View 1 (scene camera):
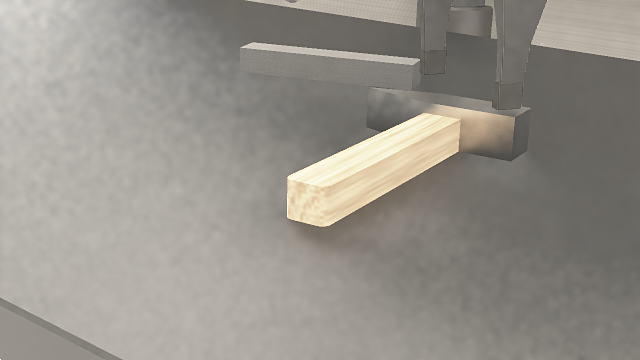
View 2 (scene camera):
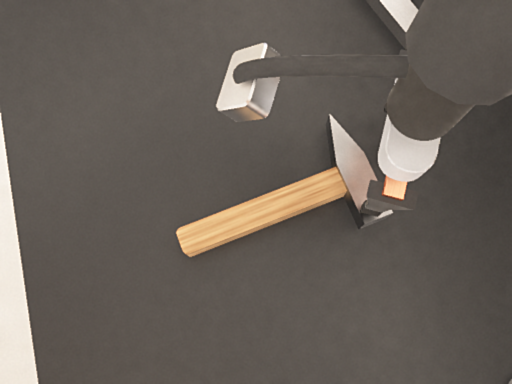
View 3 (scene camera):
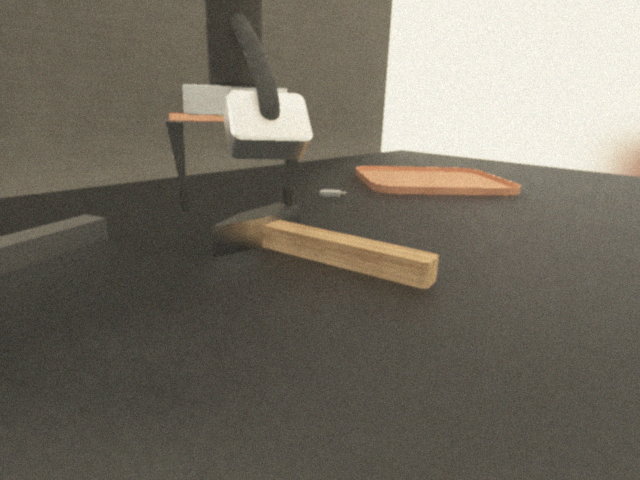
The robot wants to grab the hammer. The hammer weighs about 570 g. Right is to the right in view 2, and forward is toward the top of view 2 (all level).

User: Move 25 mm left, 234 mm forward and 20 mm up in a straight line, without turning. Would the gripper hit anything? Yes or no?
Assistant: No
